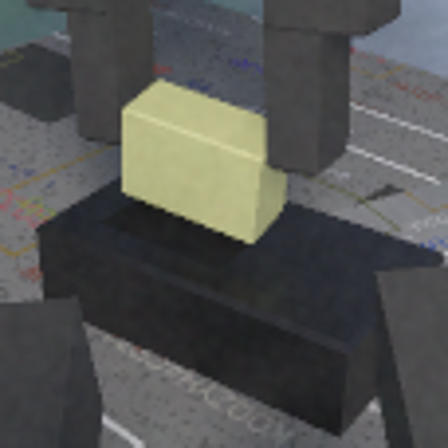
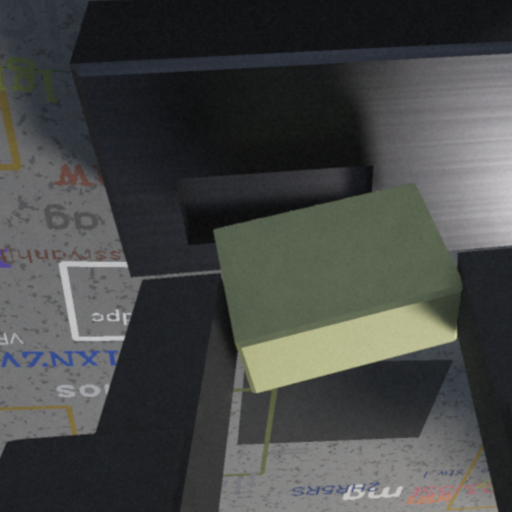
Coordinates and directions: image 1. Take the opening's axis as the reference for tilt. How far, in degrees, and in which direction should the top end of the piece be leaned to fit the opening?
2.4° to the left

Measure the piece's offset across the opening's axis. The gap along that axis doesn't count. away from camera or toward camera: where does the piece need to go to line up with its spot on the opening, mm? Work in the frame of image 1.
away from camera, 3 mm

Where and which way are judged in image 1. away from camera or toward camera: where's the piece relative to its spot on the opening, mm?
toward camera, 3 mm

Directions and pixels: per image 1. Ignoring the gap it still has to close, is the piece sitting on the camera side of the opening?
Yes

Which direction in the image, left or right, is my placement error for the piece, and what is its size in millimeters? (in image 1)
Right, 7 mm

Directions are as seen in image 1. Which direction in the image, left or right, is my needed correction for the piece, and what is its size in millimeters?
Left, 7 mm

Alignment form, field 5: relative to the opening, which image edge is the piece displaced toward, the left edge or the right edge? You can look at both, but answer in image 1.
Right edge

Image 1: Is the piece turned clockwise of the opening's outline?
No.

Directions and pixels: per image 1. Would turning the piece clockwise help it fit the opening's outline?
Yes.

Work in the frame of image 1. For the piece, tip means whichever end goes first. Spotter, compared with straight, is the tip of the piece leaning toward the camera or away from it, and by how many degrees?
Away from the camera, 8.7°

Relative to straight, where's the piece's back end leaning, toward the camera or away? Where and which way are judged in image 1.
It's leaning toward the camera.
